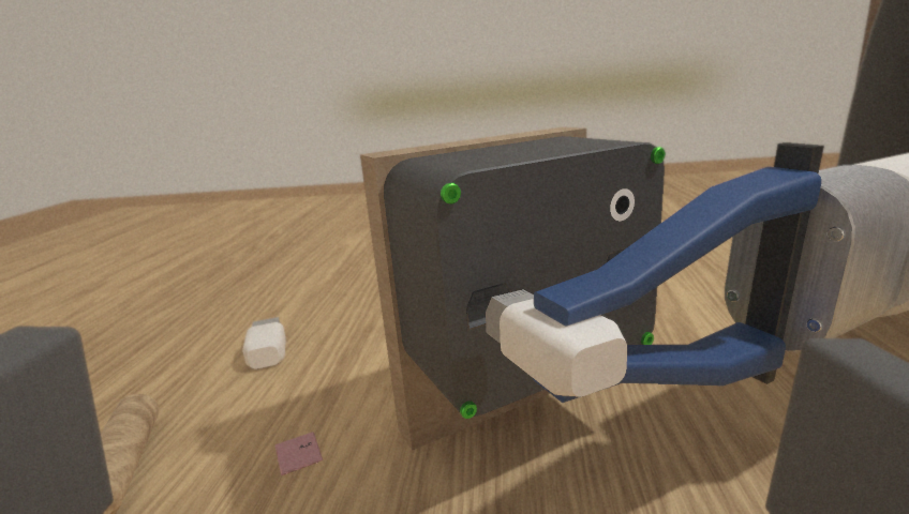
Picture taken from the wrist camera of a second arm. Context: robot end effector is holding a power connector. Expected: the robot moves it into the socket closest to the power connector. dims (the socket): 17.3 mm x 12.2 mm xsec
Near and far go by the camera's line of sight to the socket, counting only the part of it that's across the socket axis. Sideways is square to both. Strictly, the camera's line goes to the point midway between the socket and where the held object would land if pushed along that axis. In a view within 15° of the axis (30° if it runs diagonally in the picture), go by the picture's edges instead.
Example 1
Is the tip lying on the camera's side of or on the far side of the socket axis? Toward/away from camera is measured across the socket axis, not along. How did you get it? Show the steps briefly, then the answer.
Tip at [507, 310], socket at [490, 305]
Gap along the axis ≈ 6.5 mm
Pushed straight in, it lands at [497, 303]
Its miss has a component of 4.6 px away from the camera
Scale that way ≈ 2.33 px/mm
Offset = 4.6 / 2.33 = 2.0 mm
Answer: Far side
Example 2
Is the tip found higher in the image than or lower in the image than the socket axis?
Higher
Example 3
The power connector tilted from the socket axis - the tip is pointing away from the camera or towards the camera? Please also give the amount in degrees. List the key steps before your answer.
Tip at [507, 310]
30 mm back along its center line: [565, 345]
If it were straight, that would be at [567, 348]
The difference has a component of 3.7 px towards the camera
At about 2.54 px/mm, that's 3.7 / 2.54 = 1.5 mm
Its rear end leans asin(1.5 / 30) = 3° that way, so its tip points away from the camera
Answer: Away, 3°
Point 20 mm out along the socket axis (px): [525, 327]
